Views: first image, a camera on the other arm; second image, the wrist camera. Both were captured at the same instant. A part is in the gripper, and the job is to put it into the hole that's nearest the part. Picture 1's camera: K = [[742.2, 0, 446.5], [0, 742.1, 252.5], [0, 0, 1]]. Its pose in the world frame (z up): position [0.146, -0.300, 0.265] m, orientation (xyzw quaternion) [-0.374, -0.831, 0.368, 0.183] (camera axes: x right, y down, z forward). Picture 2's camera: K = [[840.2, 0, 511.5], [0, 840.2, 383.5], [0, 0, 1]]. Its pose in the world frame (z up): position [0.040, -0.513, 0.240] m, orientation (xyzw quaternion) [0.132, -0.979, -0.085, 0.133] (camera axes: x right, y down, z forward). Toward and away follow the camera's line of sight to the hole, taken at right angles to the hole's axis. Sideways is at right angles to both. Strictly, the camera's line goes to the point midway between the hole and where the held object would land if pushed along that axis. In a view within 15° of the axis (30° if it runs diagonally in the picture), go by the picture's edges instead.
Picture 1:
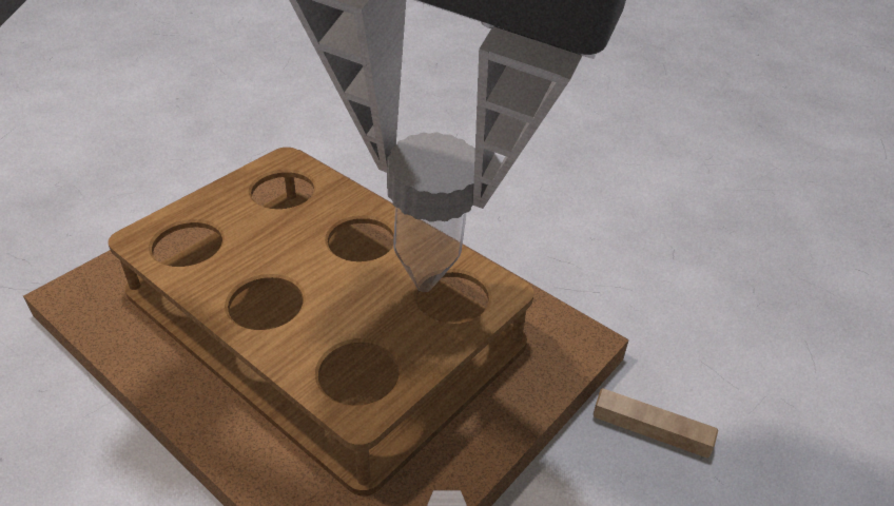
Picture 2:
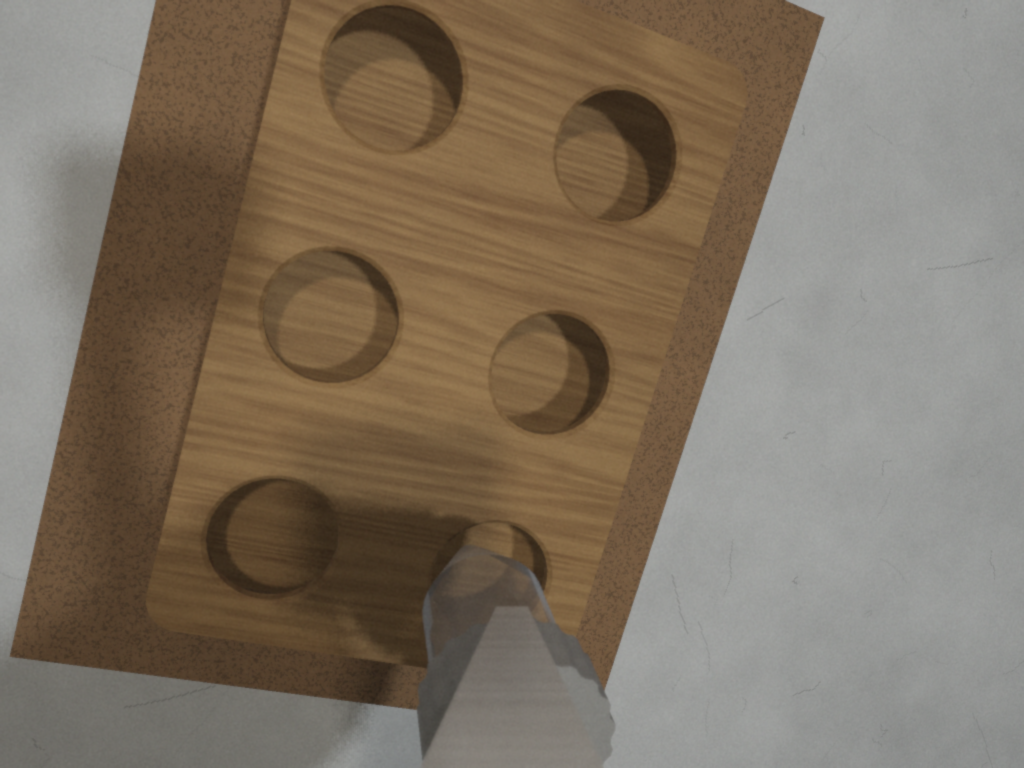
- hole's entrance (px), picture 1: (452, 295)

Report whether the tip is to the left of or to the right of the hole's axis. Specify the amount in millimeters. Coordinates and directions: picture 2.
2 mm left

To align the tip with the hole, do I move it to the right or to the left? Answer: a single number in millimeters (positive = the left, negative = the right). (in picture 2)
-2

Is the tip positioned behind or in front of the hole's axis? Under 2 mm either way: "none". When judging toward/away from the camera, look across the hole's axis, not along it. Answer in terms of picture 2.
in front

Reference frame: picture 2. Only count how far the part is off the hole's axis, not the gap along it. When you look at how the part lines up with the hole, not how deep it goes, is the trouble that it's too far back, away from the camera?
No
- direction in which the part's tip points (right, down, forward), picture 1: [-0.08, 0.68, 0.72]
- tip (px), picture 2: (469, 556)
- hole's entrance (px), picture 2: (491, 580)
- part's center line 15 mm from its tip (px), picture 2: (478, 588)
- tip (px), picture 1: (424, 286)
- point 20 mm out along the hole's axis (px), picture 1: (454, 259)

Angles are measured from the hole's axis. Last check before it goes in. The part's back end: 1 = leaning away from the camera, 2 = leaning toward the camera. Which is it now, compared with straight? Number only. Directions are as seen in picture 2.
1
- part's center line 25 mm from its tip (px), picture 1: (428, 243)
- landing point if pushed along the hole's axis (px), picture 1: (424, 297)
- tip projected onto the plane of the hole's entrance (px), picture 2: (464, 545)
